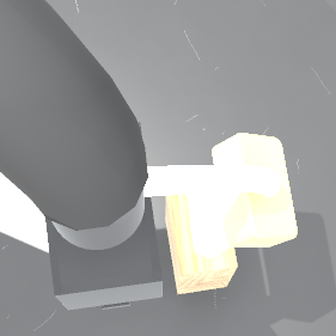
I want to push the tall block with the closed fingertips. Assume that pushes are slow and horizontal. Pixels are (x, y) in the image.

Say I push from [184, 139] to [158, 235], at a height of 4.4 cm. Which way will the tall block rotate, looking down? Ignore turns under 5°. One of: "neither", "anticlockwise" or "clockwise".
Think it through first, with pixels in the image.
In the image, it goes mostly down.
The center of mass is at [198, 240].
The push's line passes left of the center of mass.
Pushing down, left of the center of mass, turns it counterclockwise.
Answer: anticlockwise
